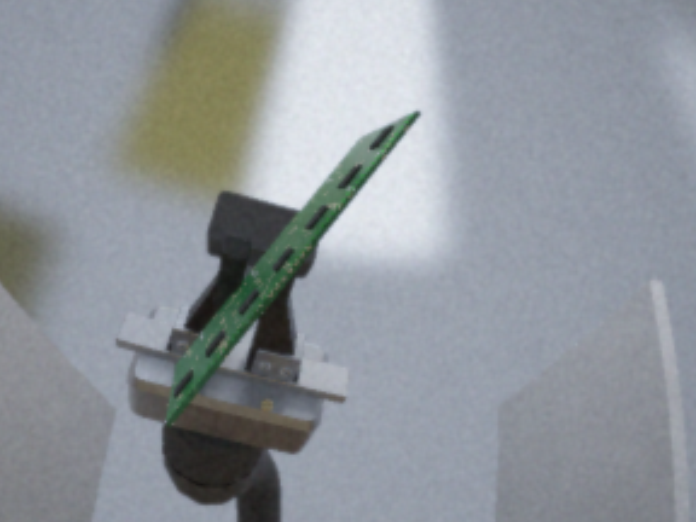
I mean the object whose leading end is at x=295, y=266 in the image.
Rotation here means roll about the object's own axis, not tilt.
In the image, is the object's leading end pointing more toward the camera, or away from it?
toward
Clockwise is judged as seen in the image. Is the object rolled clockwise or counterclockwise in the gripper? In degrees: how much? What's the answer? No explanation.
24° clockwise
